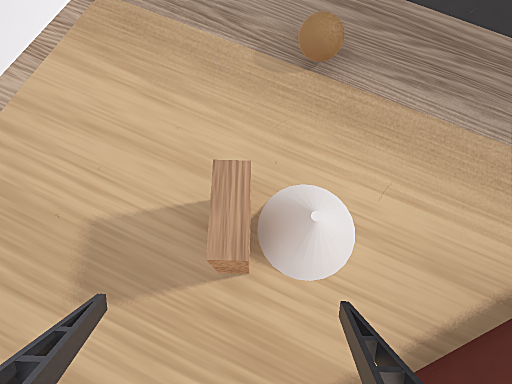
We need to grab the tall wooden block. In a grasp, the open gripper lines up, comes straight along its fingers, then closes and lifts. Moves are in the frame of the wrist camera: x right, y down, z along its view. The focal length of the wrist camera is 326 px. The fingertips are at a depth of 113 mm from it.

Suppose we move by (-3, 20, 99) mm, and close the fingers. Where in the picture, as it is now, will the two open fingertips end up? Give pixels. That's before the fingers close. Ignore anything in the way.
(171, 280) and (295, 284)

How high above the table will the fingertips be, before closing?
23 mm

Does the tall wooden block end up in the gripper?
No

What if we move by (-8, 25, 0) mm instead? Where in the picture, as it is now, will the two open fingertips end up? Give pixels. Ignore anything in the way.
(82, 375) and (315, 382)

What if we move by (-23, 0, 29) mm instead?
(84, 279) and (270, 285)

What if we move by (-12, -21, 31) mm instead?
(111, 230) and (294, 236)

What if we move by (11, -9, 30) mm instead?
(163, 258) and (347, 263)

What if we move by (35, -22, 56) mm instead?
(223, 223) and (379, 228)

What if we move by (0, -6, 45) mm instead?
(149, 258) and (315, 263)

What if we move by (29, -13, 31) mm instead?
(204, 249) and (387, 255)
